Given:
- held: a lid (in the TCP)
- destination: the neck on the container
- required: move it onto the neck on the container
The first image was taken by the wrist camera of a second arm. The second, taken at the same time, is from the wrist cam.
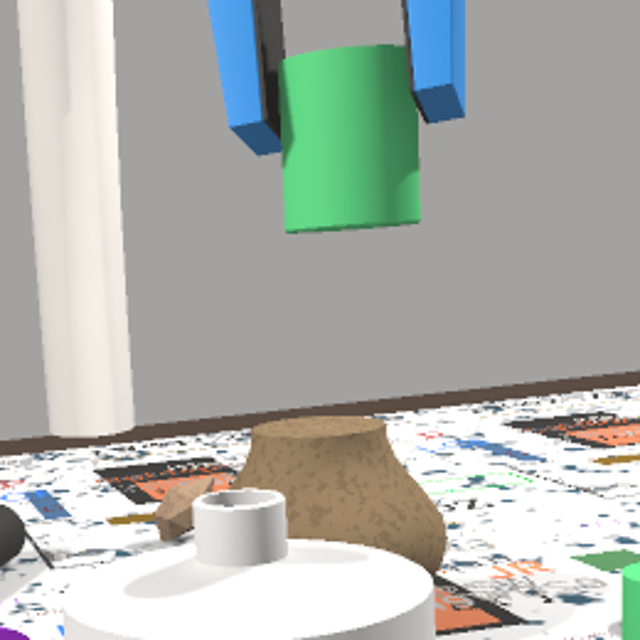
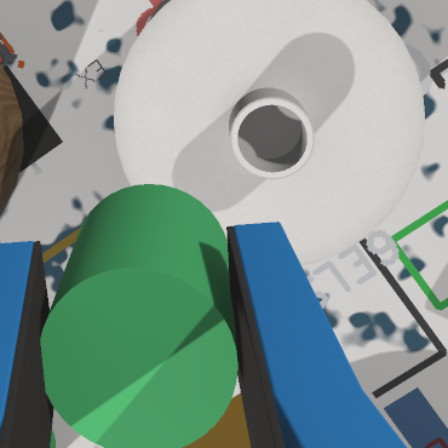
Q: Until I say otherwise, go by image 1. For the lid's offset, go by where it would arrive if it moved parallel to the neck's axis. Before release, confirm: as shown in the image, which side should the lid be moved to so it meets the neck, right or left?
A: Left

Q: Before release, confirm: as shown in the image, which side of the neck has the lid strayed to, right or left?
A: Right

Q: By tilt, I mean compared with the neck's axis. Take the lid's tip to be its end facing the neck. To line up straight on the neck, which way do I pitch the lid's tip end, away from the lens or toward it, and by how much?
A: Away from the lens, 2°

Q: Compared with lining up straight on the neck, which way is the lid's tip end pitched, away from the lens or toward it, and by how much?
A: Toward the lens, 2°
